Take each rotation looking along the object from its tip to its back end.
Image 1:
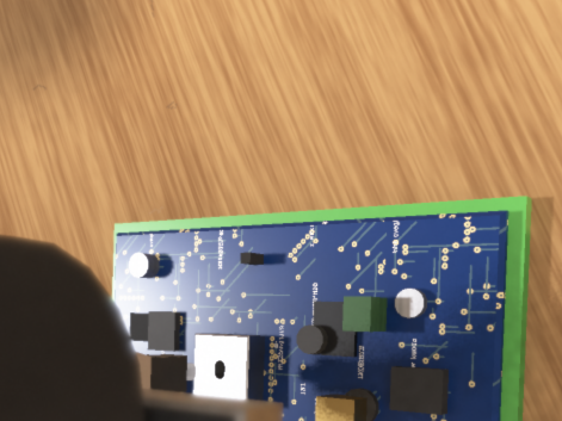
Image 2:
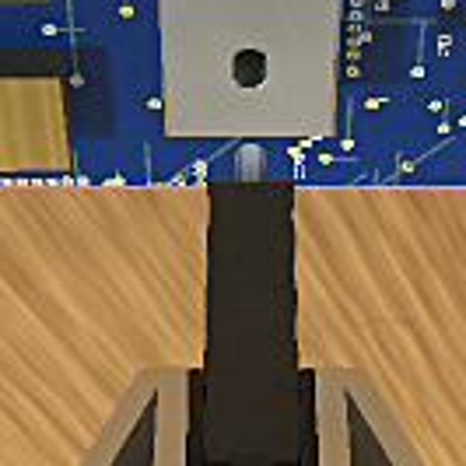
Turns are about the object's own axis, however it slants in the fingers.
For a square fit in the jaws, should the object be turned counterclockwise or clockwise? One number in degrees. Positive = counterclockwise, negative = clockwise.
0.0
